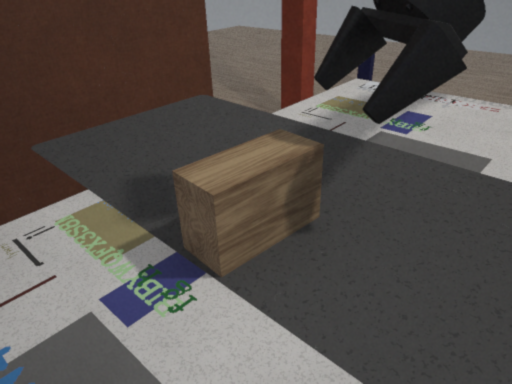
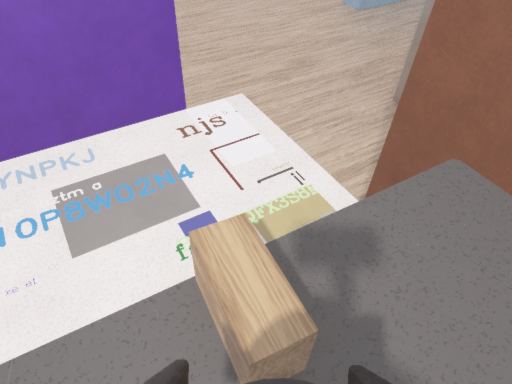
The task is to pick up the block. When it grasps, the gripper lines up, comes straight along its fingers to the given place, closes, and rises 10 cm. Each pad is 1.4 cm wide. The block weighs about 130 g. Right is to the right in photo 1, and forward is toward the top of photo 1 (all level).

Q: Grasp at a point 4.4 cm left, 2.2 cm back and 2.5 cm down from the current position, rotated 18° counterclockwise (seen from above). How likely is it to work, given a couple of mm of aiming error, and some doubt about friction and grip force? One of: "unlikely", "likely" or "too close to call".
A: too close to call
